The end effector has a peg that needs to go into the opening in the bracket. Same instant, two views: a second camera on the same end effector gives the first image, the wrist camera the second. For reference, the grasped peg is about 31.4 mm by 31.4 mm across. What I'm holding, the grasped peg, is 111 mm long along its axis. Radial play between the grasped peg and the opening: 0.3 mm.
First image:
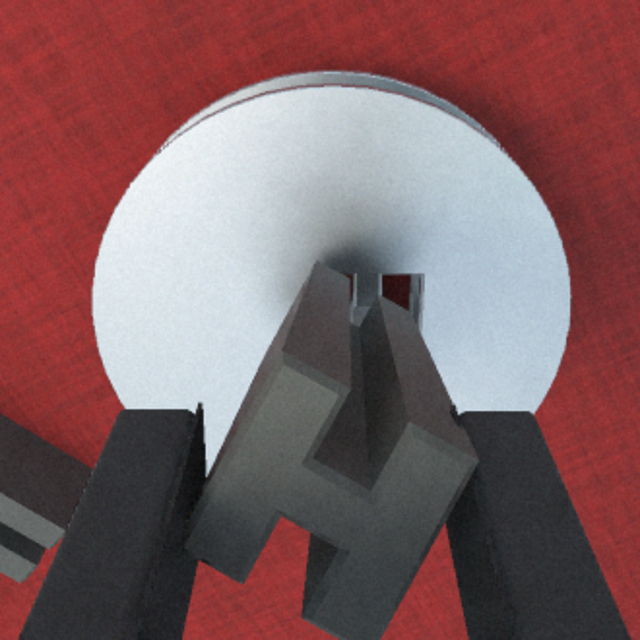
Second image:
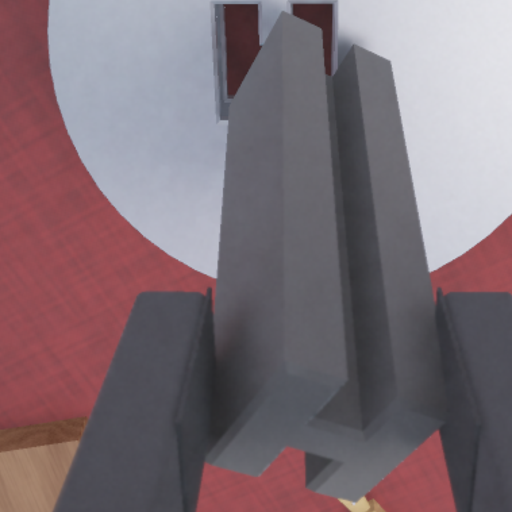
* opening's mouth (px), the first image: (367, 323)
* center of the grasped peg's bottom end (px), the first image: (337, 332)
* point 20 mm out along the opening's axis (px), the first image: (370, 359)
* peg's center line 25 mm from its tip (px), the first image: (336, 353)
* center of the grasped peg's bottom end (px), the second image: (308, 81)
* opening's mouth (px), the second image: (275, 64)
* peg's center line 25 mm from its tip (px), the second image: (310, 137)
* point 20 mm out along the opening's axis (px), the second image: (272, 83)
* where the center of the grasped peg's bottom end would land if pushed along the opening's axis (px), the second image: (308, 72)
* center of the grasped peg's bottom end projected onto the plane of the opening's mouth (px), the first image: (337, 316)
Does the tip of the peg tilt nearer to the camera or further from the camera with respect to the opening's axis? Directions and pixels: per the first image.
further
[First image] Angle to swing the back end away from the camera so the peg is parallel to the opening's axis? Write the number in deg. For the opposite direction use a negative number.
+18
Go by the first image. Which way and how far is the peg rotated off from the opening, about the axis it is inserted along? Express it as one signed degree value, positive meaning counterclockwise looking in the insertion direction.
-28°
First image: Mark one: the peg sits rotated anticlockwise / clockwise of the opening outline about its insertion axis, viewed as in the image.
clockwise
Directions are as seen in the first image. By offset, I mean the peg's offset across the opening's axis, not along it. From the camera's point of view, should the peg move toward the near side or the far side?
Toward the far side.
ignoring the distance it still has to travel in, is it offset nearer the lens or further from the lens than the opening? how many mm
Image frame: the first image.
nearer the lens, 2.9 mm
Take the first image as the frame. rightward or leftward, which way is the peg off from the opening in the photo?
leftward
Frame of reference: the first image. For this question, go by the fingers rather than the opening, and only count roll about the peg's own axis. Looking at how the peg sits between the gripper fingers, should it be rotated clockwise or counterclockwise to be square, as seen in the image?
Counterclockwise
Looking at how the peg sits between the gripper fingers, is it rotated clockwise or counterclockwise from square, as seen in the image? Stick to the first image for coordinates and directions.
Clockwise
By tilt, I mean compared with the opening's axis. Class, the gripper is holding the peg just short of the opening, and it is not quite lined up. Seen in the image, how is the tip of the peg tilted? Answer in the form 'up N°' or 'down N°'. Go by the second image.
up 18°
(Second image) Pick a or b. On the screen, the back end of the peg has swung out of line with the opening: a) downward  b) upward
a
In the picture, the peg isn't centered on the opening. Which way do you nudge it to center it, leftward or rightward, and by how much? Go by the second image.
Leftward, 9.1 mm
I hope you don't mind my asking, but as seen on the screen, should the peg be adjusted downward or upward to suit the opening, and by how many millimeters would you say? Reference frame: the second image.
Upward, 2.2 mm
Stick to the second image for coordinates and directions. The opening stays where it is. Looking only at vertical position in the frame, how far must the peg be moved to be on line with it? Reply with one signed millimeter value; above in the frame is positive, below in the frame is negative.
+2.2 mm
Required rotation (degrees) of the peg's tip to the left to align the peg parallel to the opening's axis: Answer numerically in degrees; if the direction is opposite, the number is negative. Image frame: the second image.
-2
